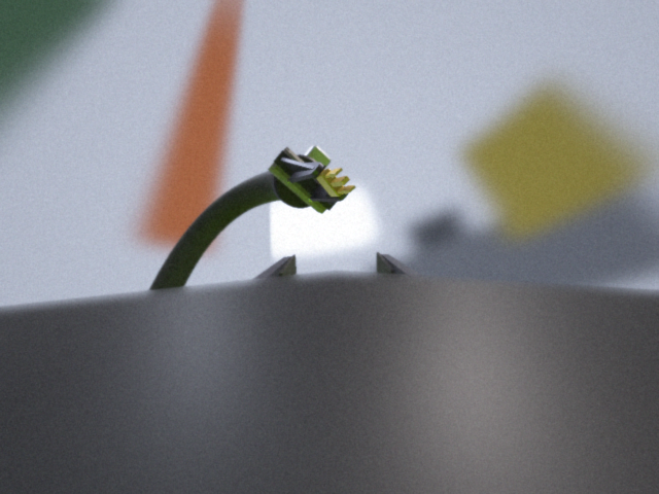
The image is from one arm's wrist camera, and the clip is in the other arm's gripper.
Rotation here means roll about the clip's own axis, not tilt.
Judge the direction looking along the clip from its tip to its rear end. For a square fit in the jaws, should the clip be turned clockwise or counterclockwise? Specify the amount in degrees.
Counterclockwise, 8°
